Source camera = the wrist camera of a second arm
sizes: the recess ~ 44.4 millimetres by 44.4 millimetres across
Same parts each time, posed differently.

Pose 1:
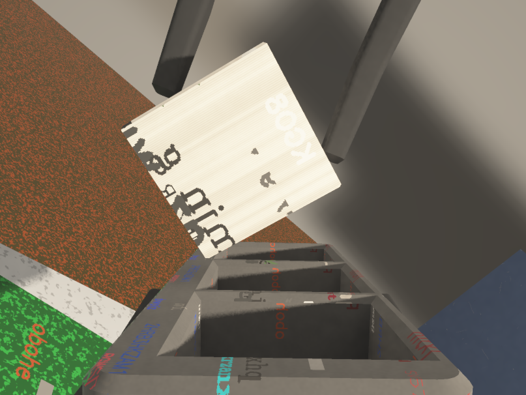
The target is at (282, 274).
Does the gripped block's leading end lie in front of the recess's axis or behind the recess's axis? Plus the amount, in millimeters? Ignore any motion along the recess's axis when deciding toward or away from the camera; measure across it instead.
Behind, 3 mm

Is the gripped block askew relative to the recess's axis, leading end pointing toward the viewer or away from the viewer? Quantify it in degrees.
Away, 14.5 deg

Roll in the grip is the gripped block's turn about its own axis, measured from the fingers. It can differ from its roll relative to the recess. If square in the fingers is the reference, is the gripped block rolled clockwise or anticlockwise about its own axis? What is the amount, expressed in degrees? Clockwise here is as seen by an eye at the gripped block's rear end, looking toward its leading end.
Anticlockwise, 6.9 deg
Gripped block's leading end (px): (270, 202)

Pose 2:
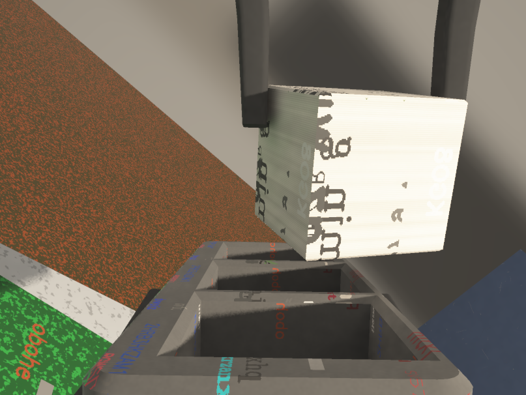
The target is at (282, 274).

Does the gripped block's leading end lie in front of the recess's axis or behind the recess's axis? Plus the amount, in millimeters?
0 mm

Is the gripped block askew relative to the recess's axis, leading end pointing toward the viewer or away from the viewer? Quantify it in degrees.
Away, 11.2 deg

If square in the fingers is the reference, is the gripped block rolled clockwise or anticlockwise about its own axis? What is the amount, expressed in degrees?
Anticlockwise, 18.9 deg
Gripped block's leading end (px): (341, 232)
